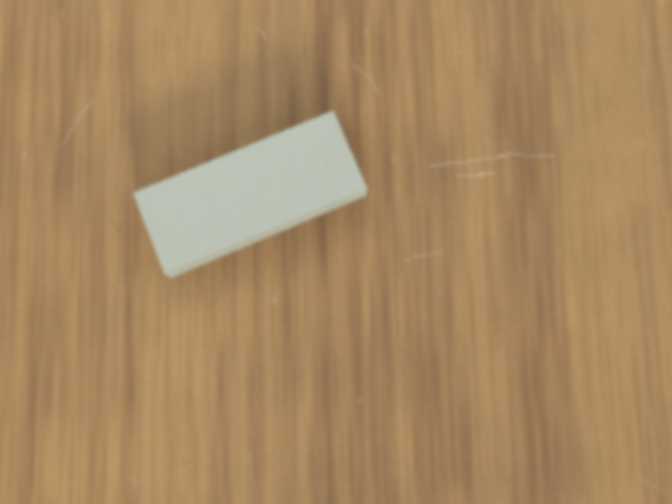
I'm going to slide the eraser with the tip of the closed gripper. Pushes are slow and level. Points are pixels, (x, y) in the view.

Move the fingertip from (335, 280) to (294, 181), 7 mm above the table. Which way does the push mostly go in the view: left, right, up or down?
up

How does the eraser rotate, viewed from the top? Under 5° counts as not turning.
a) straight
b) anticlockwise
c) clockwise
b
